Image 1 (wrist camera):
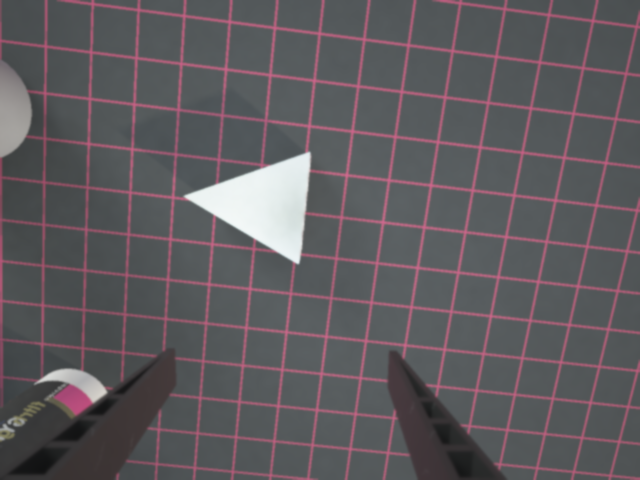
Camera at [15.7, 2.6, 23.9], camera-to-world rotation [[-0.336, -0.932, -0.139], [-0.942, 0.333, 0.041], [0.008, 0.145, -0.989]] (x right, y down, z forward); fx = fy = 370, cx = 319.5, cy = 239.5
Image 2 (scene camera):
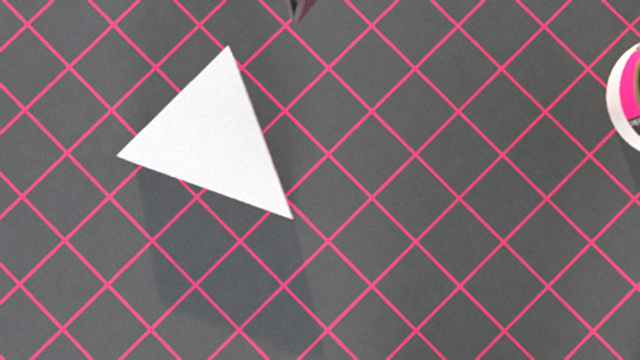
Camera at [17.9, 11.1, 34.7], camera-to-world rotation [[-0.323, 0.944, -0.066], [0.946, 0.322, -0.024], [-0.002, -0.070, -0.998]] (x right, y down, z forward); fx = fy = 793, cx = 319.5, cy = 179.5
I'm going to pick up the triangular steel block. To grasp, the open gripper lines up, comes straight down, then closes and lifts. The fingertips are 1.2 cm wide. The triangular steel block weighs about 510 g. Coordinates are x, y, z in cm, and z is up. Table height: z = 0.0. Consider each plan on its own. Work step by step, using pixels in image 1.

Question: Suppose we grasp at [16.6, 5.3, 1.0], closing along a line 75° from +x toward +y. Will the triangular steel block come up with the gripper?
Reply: Open fingertips: [216, 190] and [323, 182]
Their height above the table: 1.0 cm
Way in: a finger hits the triangular steel block at [201, 190].
Answer: No.

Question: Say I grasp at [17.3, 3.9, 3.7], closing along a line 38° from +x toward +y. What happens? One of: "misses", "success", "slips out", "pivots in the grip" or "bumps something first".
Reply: Open fingertips: [229, 130] and [335, 197]
Their height above the table: 3.7 cm
Way in: clear.
Between the pads: nothing. They close 0.6 cm short of it.
Answer: misses
